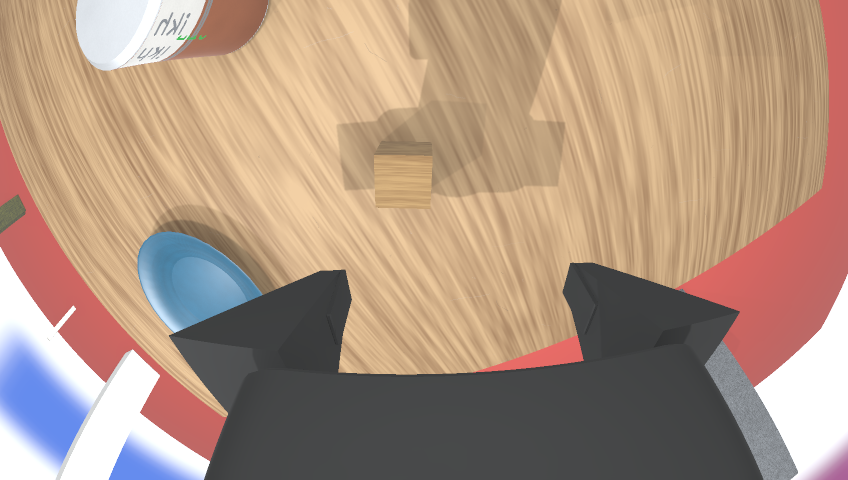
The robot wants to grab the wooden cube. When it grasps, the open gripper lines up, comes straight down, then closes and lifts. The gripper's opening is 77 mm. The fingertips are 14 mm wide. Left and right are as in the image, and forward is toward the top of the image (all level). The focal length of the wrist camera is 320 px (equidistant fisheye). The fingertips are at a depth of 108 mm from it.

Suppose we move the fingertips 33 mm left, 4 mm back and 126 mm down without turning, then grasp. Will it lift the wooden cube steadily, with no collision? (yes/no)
yes
